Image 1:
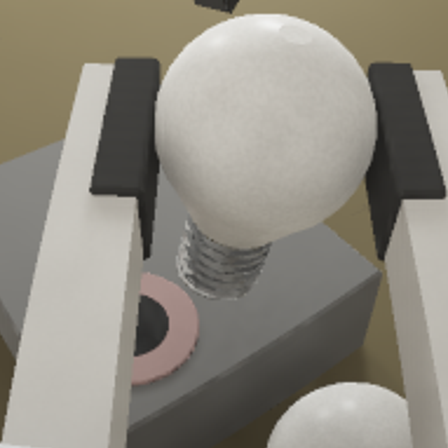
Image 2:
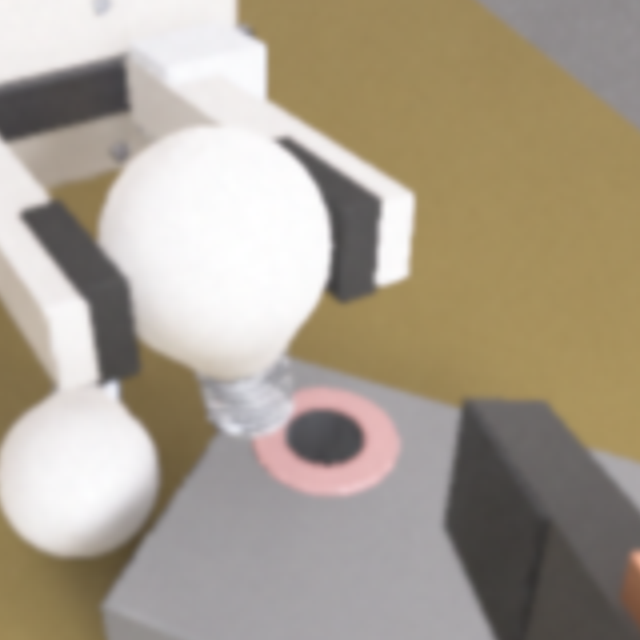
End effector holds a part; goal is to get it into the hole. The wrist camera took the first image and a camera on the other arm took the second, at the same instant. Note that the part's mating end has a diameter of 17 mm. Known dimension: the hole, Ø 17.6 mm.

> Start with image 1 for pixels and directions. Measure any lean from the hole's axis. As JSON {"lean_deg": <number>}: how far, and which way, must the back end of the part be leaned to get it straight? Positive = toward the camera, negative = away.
{"lean_deg": -2}

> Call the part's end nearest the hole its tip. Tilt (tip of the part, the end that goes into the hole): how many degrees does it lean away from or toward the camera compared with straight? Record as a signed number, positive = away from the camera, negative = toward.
2°

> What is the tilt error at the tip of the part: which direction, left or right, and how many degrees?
Left, 11°

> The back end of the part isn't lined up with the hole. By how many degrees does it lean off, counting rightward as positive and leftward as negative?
+11°

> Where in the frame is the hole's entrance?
(128, 324)

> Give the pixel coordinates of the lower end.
(216, 269)

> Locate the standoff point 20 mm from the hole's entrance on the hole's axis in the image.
(120, 266)

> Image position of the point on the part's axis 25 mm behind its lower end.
(246, 182)

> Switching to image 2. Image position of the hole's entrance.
(324, 436)

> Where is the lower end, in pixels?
(251, 406)

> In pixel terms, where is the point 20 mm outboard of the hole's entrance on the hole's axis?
(333, 365)

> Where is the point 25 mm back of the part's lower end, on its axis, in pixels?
(228, 311)

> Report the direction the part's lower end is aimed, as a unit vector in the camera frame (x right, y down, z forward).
[0.22, 0.60, 0.77]

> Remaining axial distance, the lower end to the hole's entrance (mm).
19 mm

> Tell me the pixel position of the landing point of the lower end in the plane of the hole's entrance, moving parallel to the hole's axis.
(249, 471)

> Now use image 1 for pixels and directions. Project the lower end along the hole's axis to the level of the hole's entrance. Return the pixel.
(215, 322)

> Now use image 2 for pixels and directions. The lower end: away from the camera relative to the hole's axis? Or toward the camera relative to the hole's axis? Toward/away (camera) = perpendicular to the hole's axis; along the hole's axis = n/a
toward

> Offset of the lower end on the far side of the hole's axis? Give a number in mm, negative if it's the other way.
-12
